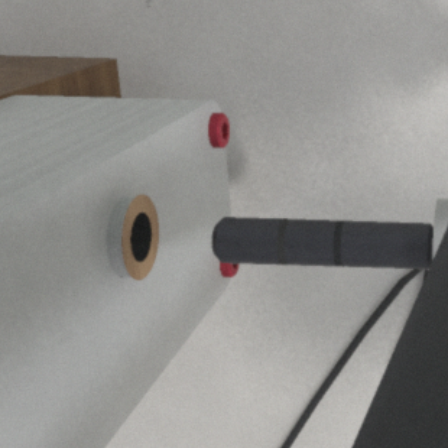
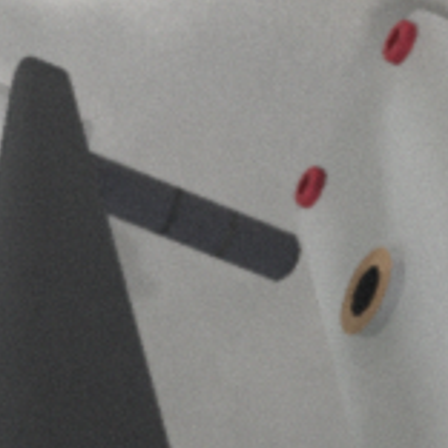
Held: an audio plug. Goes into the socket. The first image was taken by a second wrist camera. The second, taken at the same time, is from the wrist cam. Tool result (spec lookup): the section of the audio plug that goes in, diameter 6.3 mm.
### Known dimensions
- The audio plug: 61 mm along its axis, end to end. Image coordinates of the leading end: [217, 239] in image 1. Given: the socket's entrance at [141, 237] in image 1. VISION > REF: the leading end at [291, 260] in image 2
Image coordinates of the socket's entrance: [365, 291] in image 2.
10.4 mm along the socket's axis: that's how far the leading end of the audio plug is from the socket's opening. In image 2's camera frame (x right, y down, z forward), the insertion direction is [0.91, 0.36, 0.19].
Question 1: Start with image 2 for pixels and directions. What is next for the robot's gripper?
It's lined up and straight, so push it straight in.
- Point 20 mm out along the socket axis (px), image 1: [287, 241]
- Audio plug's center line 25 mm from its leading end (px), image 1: [399, 245]
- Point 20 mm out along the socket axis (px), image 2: [221, 233]
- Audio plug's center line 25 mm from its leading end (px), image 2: [107, 186]
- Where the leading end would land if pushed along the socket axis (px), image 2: [365, 290]
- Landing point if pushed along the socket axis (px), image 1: [141, 237]
